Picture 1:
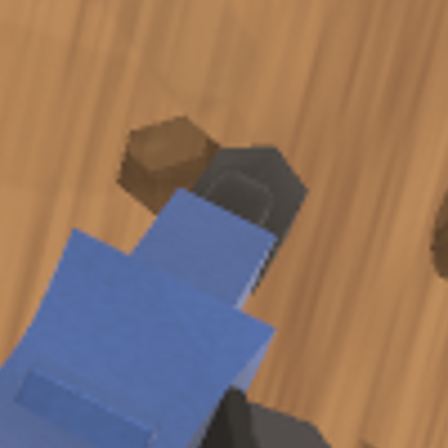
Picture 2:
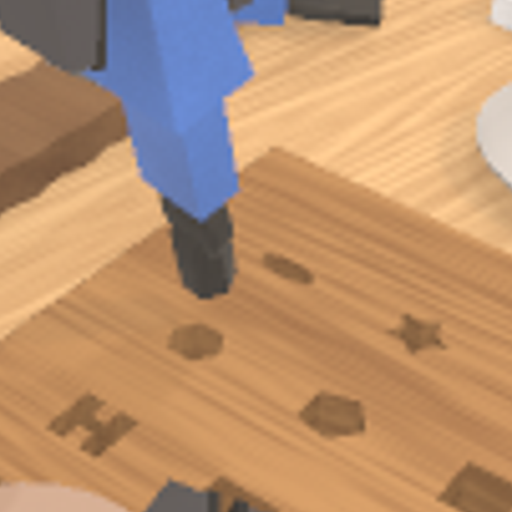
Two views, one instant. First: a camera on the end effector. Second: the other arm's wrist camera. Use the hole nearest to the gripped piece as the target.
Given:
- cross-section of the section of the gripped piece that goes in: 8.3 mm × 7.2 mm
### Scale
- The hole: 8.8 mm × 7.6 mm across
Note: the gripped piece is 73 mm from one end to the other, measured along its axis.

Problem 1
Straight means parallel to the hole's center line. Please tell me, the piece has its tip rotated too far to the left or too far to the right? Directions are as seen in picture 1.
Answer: Too far to the right.
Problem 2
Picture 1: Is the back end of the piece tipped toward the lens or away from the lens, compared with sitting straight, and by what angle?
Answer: Toward the lens, 8°
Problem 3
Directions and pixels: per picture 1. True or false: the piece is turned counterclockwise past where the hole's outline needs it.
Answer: False
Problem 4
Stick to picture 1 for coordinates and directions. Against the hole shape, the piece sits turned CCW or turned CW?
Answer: CW
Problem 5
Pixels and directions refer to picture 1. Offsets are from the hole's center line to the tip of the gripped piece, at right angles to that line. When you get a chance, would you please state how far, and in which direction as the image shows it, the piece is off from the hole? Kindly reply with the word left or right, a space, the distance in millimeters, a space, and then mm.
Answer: right 6 mm
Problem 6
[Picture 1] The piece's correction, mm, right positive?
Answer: -6 mm
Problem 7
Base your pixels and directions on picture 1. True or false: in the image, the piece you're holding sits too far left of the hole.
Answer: False
